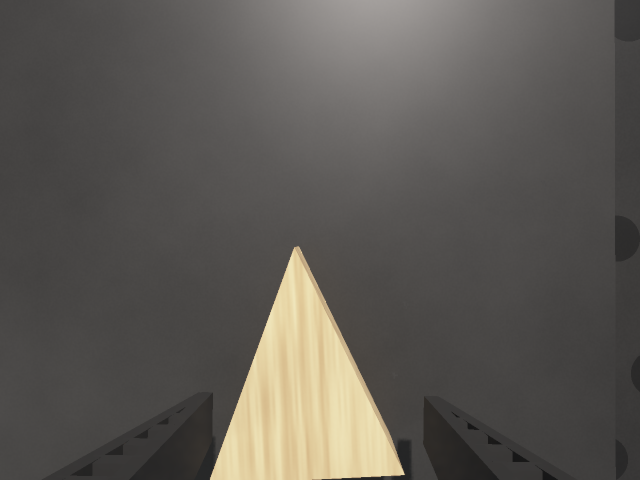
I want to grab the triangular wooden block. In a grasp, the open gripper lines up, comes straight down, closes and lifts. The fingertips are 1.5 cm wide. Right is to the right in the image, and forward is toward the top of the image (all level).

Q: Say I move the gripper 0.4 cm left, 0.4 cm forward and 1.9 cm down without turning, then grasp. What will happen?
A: It's held firmly, and lifts cleanly.
